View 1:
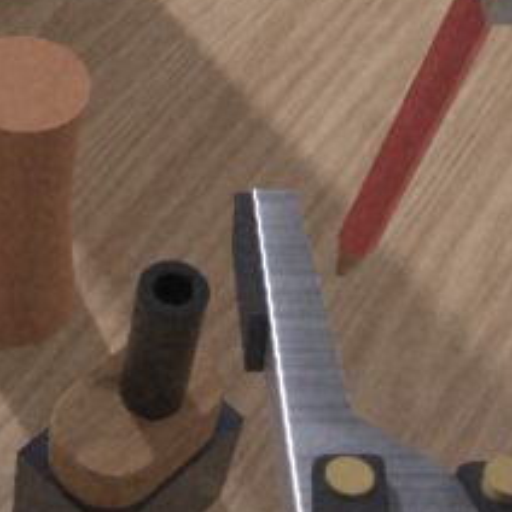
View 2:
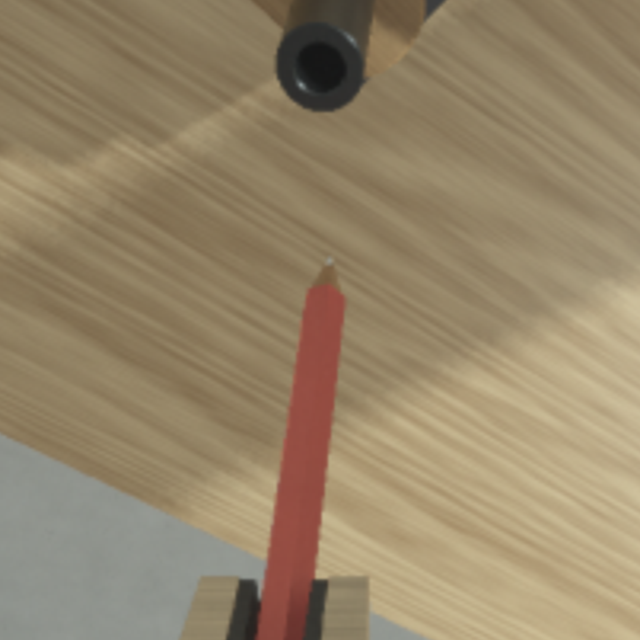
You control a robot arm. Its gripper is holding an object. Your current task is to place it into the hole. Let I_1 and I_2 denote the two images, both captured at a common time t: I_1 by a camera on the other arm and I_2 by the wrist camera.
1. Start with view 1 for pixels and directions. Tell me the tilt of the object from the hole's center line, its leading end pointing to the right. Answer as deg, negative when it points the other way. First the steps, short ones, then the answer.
Leading end at [335, 282]
50 mm back along its center line: [424, 108]
If it were straight, that would be at [398, 104]
The difference has a component of 26.1 px to the right
At about 5.95 px/mm, that's 26.1 / 5.95 = 4.4 mm
Its back end leans asin(4.4 / 50) = 5° that way, so its leading end points to the left
Answer: -5
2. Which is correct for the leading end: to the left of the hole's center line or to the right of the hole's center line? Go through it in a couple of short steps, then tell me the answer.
Leading end at [335, 282], hole at [173, 287]
Gap along the axis ≈ 4.0 mm
Pushed straight in, it lands at [331, 294]
Its miss has a component of 153.4 px to the right
Scale that way ≈ 5.04 px/mm
Offset = 153.4 / 5.04 = 30.4 mm
Answer: Right
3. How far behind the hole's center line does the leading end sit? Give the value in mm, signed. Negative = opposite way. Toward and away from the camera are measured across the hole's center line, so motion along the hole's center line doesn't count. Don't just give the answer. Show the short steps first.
View 1: leading end at [335, 282], hole at [173, 287]
View 2: leading end at [330, 258], hole at [319, 69]
Let g be the gap along the axis, d the offset away from view 1's camera, and s the offset to the right in view 1
s ≈ 30.4 mm
In view 1 it looks 7.6 mm out along the axis: 0.62 g + 0.78 d - 0.07 s = 7.6
In view 2 it looks 8.9 mm across the axis (right is positive): 1.0 d - 0.02 s = 8.9
Solving: g = 3.7 mm, d = 9.5 mm
Answer: +9.5
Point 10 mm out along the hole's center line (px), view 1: [180, 256]
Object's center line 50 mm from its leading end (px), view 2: [305, 448]
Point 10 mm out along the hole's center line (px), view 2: [314, 93]
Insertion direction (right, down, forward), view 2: [0.00, -0.68, 0.73]
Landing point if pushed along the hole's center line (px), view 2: [332, 247]
